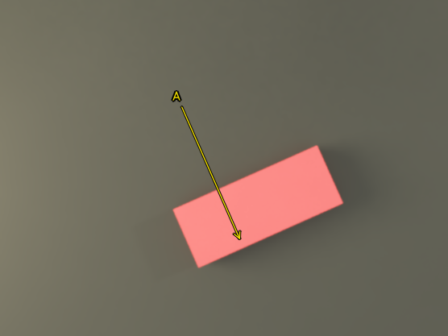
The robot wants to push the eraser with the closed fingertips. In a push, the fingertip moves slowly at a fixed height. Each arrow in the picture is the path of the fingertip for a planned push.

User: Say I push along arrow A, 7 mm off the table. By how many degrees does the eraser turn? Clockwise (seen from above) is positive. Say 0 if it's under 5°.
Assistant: -42

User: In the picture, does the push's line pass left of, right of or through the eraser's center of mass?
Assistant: Left of it

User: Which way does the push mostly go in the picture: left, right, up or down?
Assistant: down

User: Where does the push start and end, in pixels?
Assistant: From (181, 106) to (239, 238)
